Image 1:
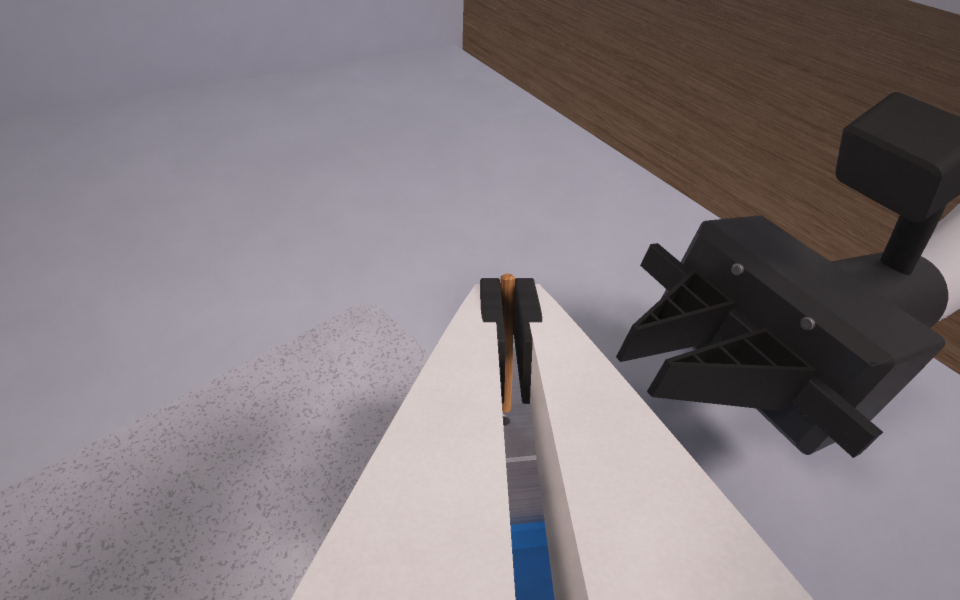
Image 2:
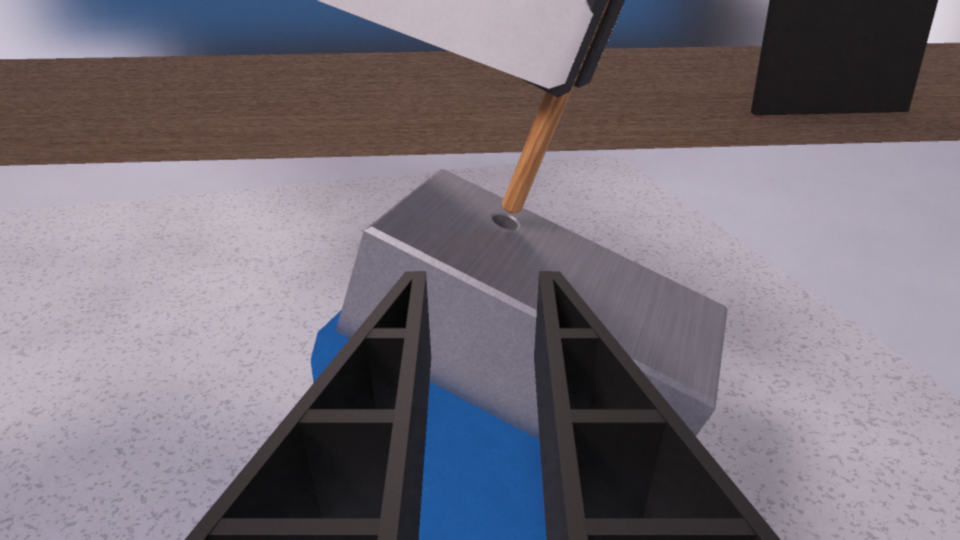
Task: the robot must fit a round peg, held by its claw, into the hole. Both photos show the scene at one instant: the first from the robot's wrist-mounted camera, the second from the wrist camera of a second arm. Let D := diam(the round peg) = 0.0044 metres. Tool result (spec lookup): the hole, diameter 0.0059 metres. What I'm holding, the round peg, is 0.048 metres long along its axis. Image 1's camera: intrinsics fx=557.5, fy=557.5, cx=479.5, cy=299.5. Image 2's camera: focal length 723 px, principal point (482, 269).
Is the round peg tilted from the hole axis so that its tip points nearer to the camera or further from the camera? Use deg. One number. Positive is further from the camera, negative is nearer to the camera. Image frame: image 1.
0
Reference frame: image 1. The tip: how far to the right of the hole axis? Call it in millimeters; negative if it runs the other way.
1.3
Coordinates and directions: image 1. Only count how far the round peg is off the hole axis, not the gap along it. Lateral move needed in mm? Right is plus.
-1.3 mm
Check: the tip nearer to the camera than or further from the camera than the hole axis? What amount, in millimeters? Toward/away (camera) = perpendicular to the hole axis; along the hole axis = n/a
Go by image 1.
Further, 0.5 mm
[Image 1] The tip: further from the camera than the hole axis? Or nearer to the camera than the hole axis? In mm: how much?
Further, 0.5 mm
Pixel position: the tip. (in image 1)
(504, 410)
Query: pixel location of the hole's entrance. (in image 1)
(500, 420)
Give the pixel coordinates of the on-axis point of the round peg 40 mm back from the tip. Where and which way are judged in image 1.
(507, 301)
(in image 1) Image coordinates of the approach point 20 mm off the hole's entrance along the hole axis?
(501, 368)
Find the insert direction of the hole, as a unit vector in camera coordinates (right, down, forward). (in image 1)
[0.00, 0.92, 0.40]
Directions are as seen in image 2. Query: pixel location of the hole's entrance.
(505, 221)
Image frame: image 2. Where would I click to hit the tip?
(510, 209)
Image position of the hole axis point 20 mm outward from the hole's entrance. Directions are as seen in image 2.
(539, 138)
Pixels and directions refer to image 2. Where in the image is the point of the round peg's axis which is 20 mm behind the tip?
(545, 123)
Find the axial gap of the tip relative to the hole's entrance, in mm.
3.6 mm
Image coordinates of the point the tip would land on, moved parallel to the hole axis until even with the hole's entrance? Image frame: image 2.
(504, 223)
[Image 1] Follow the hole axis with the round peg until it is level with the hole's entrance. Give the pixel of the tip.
(504, 419)
